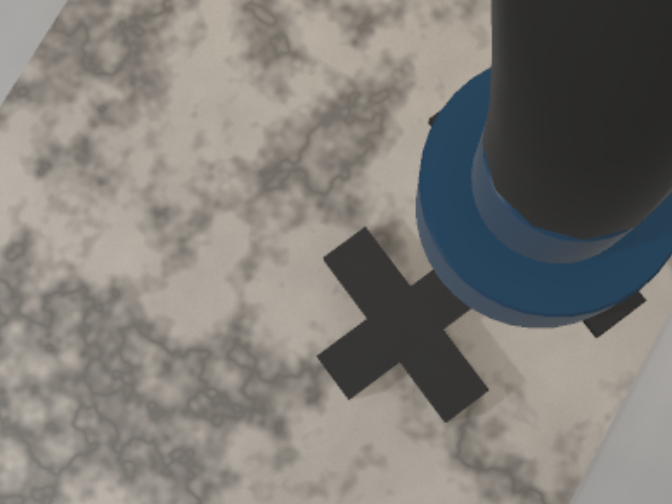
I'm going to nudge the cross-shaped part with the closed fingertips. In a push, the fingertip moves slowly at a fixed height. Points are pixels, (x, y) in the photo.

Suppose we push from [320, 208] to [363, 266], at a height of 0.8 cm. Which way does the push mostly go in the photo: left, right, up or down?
down

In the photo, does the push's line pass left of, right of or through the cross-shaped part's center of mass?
Through it

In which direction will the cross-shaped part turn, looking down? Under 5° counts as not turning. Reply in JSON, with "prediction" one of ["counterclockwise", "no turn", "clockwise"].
{"prediction": "no turn"}
